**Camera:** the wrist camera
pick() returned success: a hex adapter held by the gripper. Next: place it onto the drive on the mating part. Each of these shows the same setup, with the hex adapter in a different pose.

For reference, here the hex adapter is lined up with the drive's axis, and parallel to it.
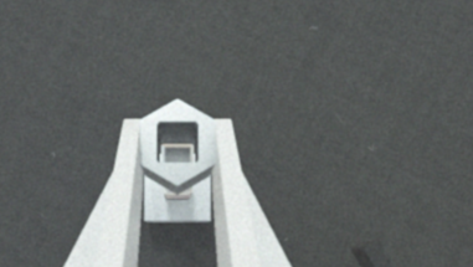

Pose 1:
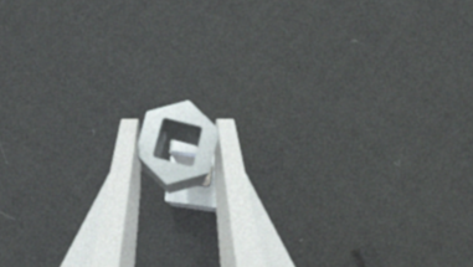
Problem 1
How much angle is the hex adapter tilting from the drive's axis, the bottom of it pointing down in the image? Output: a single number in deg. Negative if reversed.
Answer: -1
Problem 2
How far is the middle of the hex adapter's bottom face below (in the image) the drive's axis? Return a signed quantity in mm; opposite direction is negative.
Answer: +8.5
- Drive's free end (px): [185, 140]

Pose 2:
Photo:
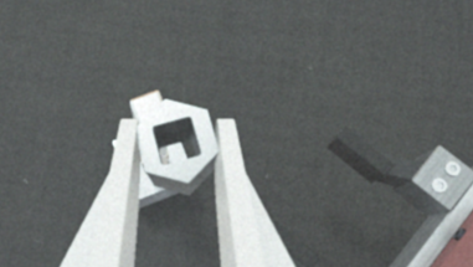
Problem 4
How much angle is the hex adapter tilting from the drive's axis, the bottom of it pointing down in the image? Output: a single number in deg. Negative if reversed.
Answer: -1
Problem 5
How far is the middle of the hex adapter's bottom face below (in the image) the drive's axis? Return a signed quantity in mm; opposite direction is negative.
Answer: +17.4
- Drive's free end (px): [149, 108]
